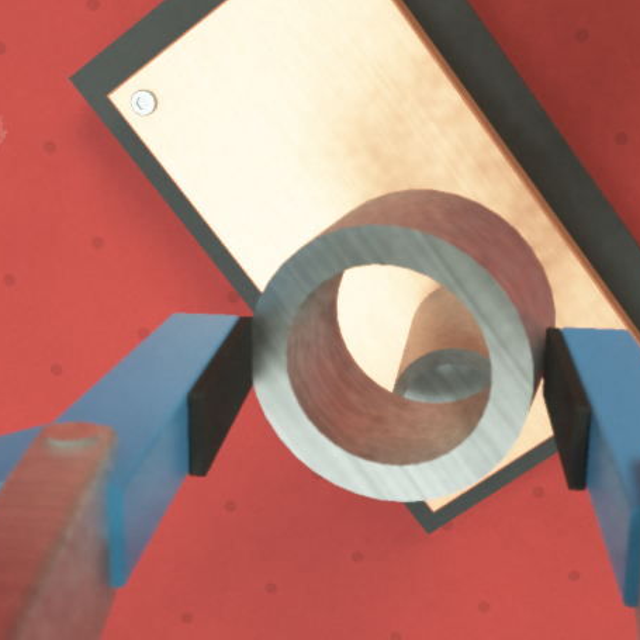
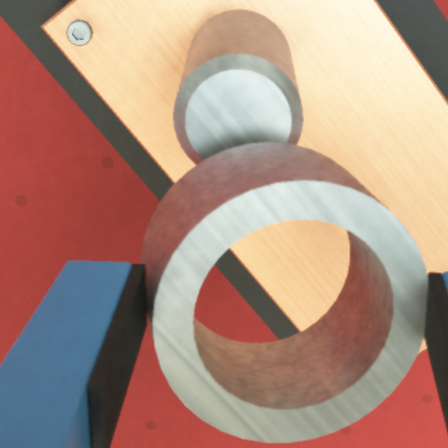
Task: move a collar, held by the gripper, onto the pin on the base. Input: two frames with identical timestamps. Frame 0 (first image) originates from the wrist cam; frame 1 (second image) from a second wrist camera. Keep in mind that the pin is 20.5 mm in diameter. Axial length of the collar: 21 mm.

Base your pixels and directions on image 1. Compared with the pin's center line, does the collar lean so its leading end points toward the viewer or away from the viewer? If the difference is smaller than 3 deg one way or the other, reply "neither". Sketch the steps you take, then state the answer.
Leading end at [426, 316]
20 mm back along its center line: [389, 364]
If it were straight, that would be at [417, 358]
The difference has a component of 11.2 px away from the viewer
At about 7.45 px/mm, that's 11.2 / 7.45 = 1.5 mm
Its tail end leans asin(1.5 / 20) = 4° that way, so its leading end points toward the viewer
Answer: Toward

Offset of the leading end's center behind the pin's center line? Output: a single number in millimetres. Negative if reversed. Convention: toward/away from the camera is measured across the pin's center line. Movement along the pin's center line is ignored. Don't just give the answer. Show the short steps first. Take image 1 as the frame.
Image 1: leading end at [426, 316], pin at [453, 413]
Image 2: leading end at [264, 261], pin at [238, 122]
Let g be the gap along the axis, d the offset away from image 1's camera, and s the offset to the right in image 1
s ≈ -6.3 mm
In image 1 it looks -13.5 mm out along the axis: 0.36 g + 0.93 d + 0.05 s = -13.5
In image 2 it looks 21.0 mm out along the axis: 0.27 g - 0.96 d - 0.09 s = 21.0
Solving: g = 10.6 mm, d = -18.3 mm
Answer: -18.3
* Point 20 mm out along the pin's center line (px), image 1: [447, 464]
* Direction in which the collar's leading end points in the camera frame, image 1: [0.24, -0.30, 0.92]
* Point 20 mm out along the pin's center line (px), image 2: [237, 161]
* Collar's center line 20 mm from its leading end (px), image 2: [293, 313]
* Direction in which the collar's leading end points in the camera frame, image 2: [-0.21, -0.31, 0.93]
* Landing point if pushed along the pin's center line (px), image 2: [262, 235]
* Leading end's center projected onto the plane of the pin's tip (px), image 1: [431, 297]
